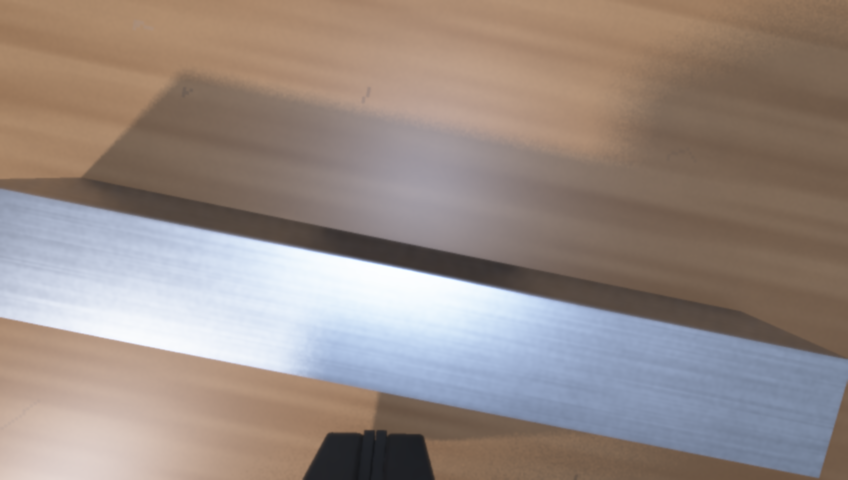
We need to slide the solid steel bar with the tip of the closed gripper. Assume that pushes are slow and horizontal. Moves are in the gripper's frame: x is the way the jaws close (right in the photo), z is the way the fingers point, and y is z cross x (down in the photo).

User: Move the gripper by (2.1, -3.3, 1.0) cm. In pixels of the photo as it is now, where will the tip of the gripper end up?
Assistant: (500, 266)

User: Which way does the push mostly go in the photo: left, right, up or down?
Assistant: up

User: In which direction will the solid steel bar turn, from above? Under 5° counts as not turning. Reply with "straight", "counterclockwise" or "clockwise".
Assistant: counterclockwise
